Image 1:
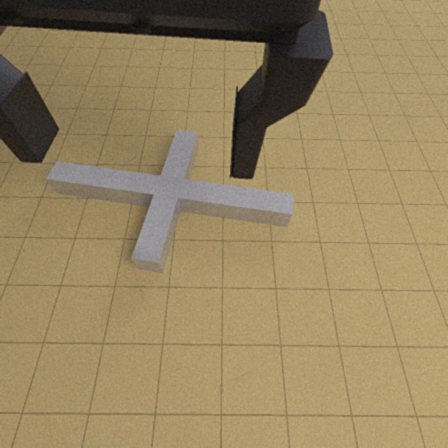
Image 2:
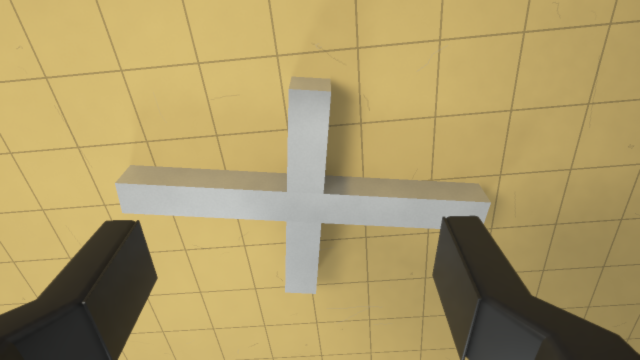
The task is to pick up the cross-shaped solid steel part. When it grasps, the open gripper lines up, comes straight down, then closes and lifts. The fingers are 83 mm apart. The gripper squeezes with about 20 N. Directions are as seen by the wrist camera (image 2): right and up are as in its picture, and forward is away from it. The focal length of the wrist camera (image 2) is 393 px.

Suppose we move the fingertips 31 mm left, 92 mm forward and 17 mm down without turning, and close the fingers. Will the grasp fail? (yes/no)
no

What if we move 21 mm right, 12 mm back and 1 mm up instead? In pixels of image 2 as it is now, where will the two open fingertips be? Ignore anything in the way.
[211, 253] and [535, 250]

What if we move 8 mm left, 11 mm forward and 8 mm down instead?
[139, 268] and [401, 265]
